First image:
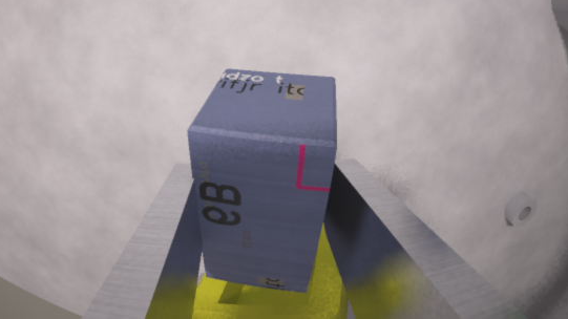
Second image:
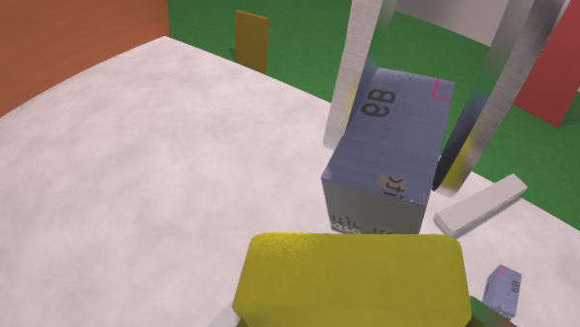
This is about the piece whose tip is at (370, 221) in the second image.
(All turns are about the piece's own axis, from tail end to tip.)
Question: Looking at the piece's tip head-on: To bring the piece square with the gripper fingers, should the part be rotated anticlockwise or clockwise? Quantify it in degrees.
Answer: 13.1° clockwise
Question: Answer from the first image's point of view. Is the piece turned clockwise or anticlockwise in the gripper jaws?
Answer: clockwise
